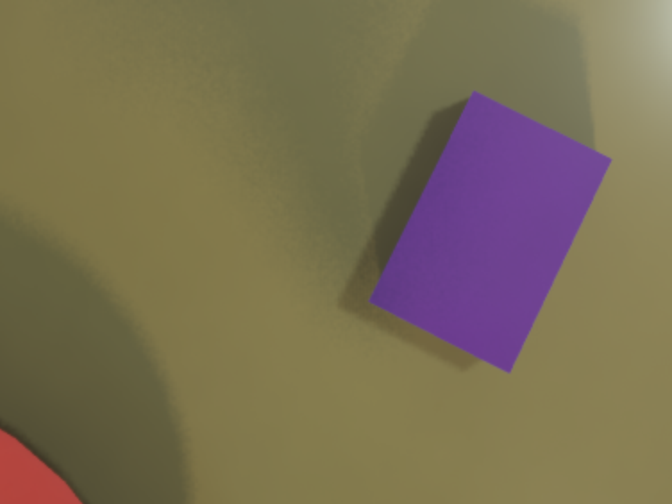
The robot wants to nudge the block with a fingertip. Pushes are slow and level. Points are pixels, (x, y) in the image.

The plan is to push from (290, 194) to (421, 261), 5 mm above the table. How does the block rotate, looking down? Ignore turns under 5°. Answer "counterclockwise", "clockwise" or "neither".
counterclockwise
